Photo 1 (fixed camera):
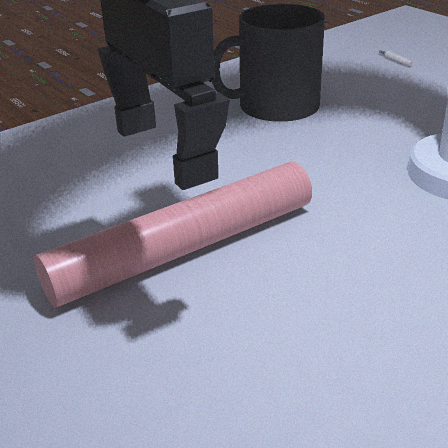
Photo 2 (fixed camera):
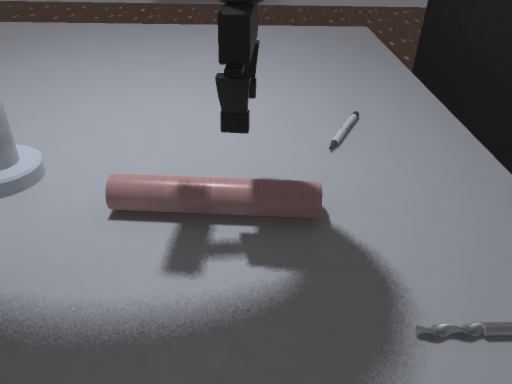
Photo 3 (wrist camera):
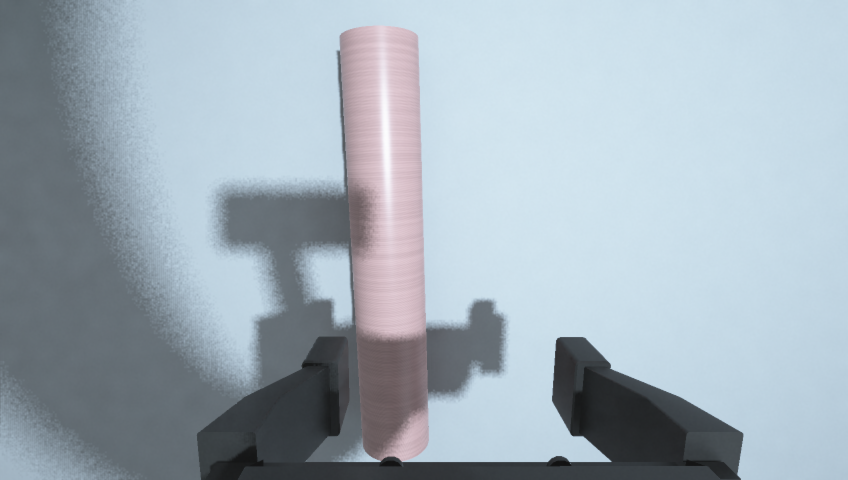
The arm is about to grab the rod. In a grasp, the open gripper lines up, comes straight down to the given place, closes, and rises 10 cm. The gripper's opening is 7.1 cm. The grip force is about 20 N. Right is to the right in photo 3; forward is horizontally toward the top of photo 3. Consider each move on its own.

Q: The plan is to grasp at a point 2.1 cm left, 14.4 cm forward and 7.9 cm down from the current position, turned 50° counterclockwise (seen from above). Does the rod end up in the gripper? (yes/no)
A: no

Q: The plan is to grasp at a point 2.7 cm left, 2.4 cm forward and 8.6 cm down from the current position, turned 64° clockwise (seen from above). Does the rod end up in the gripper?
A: No

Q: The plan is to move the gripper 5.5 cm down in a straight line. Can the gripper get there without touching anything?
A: Yes.

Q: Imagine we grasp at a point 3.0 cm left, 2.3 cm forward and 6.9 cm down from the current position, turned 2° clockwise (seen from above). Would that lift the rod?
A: No

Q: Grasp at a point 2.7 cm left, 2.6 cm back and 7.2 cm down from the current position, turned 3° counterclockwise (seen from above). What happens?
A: It slips out of the fingers as they lift.

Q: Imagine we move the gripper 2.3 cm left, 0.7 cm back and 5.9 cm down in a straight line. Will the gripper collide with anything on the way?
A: No.

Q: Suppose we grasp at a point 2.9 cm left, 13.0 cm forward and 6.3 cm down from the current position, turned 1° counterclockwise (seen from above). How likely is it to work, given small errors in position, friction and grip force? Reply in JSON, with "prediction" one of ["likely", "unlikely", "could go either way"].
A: {"prediction": "unlikely"}

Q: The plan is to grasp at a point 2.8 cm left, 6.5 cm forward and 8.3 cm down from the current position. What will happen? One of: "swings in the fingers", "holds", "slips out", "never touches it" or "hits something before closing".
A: holds

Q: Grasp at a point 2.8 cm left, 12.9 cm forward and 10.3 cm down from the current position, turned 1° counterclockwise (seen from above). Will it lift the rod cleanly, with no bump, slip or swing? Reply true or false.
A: false

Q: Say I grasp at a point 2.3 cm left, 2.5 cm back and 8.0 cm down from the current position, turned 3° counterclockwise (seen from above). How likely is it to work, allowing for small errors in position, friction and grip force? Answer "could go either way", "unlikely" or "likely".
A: could go either way
